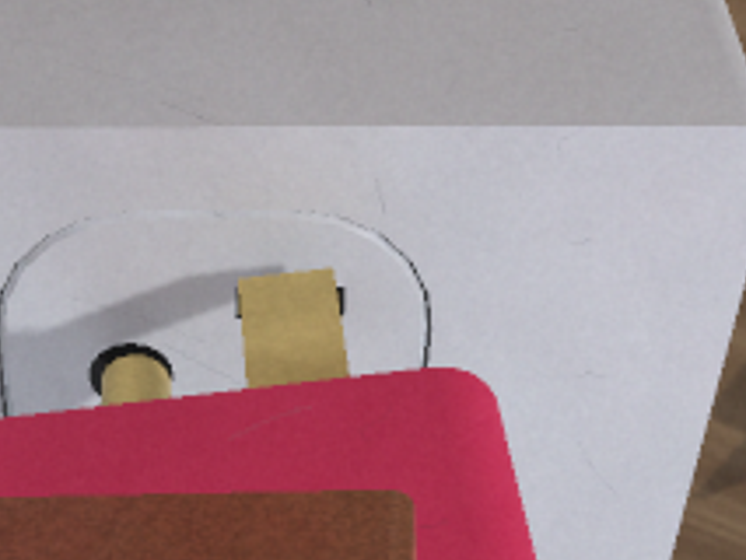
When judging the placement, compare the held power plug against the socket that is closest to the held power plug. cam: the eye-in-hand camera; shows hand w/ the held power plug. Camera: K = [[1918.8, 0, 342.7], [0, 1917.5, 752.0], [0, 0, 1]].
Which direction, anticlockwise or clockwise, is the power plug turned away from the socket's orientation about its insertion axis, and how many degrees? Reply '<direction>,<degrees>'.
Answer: anticlockwise,7

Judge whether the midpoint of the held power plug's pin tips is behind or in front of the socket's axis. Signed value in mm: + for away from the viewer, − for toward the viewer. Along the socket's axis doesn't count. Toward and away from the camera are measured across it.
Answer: -3

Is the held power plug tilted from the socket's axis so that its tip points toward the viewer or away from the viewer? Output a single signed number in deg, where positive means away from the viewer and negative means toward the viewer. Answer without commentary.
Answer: +8

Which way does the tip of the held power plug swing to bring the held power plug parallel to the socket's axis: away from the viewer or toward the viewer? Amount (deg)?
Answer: Toward, 8°
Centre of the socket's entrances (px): (215, 375)
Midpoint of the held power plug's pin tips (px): (221, 371)
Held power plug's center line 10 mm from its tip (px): (227, 456)
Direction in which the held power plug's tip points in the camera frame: [-0.08, -0.70, 0.71]
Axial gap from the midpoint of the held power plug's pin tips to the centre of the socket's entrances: 3 mm
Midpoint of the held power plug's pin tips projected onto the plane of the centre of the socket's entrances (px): (219, 339)
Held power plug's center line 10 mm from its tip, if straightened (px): (227, 473)
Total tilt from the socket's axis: 8°
